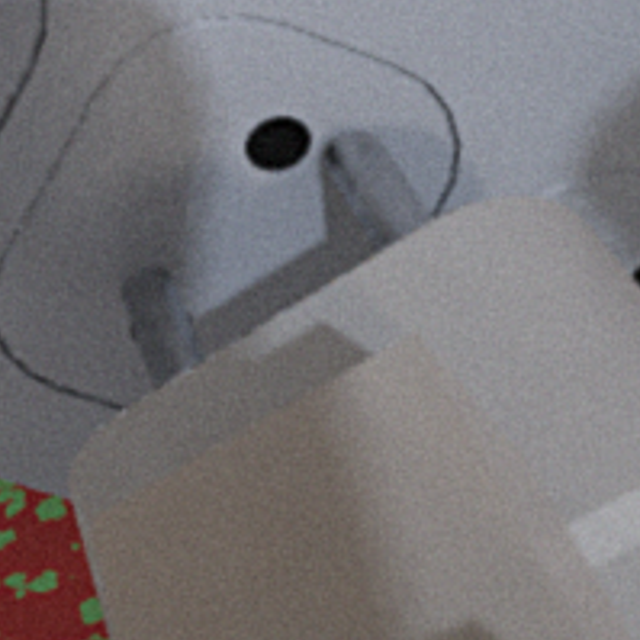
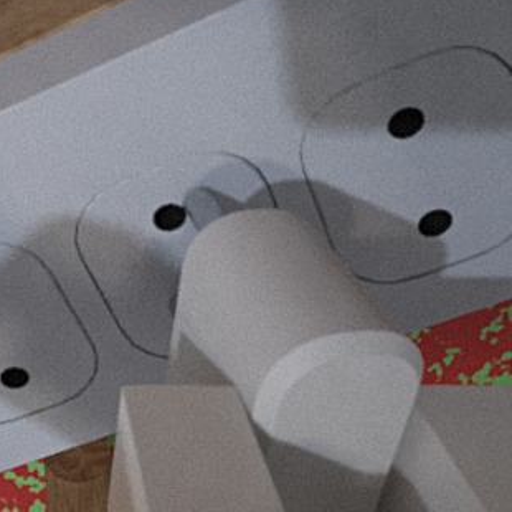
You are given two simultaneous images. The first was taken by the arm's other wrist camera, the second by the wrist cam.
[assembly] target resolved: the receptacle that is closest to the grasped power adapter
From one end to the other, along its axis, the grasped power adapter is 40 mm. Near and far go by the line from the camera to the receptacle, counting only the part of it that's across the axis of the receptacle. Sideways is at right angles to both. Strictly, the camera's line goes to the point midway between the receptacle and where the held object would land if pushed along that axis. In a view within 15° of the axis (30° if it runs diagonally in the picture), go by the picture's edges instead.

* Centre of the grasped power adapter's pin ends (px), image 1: [245, 217]
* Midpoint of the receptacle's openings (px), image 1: [217, 238]
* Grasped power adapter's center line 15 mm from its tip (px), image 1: [317, 361]
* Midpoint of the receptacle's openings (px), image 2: [191, 263]
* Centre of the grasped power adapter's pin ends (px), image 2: [187, 252]
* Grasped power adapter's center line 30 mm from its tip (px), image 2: [278, 409]
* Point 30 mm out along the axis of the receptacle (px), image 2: [253, 419]
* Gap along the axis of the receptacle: 1 mm
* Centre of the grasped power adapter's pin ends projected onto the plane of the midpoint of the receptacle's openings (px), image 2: [185, 247]
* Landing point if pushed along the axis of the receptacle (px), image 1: [241, 207]
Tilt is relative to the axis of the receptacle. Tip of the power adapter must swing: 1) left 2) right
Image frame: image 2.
2
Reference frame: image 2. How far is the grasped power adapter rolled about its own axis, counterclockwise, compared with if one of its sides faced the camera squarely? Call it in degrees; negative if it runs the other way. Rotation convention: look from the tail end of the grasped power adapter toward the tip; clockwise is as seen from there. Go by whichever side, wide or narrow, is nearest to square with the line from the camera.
-31
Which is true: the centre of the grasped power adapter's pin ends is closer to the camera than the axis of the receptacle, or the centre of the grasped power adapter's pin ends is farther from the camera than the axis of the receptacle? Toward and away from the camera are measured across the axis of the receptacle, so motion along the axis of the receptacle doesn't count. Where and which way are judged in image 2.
Closer
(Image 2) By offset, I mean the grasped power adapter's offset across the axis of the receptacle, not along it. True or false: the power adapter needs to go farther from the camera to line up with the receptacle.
True
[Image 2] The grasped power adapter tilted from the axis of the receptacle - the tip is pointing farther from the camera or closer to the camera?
Closer
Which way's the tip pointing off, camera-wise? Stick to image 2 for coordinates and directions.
Toward the camera.
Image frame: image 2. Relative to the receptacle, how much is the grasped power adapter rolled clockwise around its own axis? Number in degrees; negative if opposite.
27
